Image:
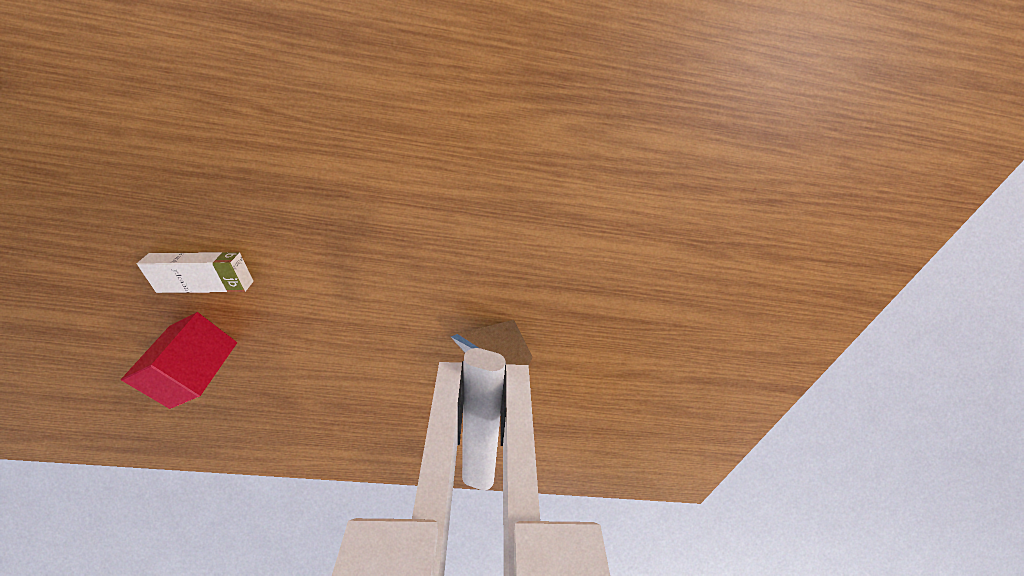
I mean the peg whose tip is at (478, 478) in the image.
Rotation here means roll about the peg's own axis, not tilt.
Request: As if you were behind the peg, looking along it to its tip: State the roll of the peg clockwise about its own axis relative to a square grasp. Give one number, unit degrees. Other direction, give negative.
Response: 17.8
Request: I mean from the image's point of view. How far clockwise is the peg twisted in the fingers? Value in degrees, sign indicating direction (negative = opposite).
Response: 17.8
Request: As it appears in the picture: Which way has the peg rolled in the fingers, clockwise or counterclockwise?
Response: Clockwise
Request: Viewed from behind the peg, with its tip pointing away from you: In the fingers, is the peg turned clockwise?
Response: Yes
